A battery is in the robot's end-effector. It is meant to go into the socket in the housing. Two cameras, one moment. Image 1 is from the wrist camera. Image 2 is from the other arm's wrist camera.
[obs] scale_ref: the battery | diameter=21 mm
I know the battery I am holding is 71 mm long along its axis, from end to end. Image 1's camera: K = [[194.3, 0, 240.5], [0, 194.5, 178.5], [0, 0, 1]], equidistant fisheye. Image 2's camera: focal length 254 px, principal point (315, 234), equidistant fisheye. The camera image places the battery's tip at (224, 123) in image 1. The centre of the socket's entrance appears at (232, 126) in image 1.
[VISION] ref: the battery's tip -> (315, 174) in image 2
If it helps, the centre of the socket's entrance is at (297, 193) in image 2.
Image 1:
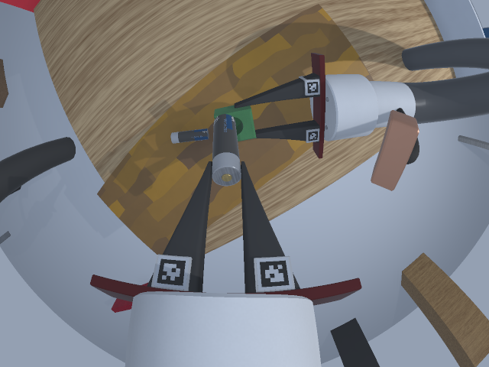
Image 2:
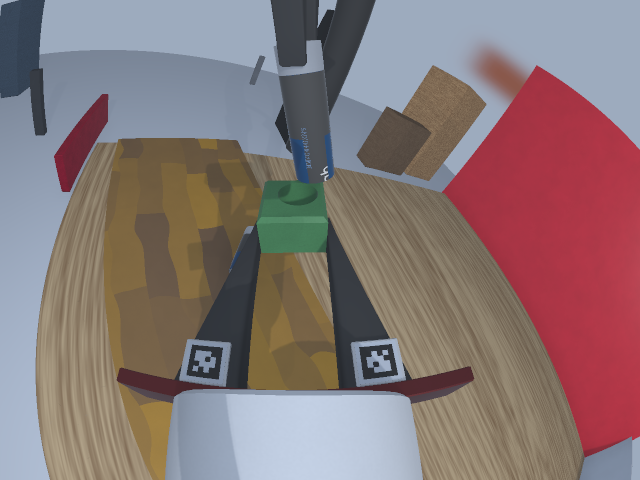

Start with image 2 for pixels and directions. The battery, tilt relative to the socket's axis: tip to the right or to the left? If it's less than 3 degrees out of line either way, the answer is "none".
Right

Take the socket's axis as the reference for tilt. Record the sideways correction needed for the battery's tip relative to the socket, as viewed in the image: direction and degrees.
Left, 8°

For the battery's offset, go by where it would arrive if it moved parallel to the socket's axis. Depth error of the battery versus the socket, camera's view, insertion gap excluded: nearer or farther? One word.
farther

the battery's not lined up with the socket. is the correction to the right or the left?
to the left

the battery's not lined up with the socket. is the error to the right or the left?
to the right
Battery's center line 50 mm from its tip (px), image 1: (225, 157)
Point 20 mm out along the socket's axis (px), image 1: (233, 135)
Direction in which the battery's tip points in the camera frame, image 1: [-0.08, -0.75, 0.65]
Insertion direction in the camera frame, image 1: [-0.07, -0.65, 0.76]
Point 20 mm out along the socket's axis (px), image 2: (297, 160)
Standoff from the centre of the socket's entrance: 8.6 mm
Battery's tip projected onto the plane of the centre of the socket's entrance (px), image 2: (314, 187)
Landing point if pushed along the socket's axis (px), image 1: (224, 119)

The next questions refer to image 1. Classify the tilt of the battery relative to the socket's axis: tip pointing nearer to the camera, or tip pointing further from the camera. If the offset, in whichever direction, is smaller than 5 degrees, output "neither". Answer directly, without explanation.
Nearer

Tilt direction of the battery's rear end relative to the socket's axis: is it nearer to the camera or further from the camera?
Further

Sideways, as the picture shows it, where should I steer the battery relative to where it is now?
Further right
